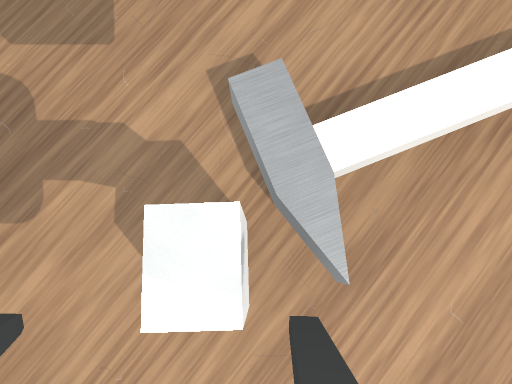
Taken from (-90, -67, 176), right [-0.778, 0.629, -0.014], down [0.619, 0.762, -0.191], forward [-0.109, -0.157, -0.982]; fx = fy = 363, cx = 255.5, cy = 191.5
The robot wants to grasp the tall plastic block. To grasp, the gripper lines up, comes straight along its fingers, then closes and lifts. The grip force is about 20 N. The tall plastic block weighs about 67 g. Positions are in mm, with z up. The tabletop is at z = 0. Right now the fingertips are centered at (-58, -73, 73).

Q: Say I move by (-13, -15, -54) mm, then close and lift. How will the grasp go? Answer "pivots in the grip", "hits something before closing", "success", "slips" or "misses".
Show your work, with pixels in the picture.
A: Open fingertips: (110, 253) and (280, 254)
Their height above the table: 19 mm
Way in: clear.
The fingers overlap it by 48 mm from their tips.
Width at the pads: 30 mm
Once gripped, the pads press on it head-on.
Weight: about 67 g
Center of mass: (206, 264)
The pads can hold that.
Answer: success

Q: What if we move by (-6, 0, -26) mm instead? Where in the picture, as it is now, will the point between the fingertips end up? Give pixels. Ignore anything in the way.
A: (190, 298)

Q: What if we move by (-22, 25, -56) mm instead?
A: (270, 315)

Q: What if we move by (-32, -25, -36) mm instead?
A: (209, 202)

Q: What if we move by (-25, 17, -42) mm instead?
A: (263, 297)

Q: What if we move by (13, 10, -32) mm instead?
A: (169, 355)
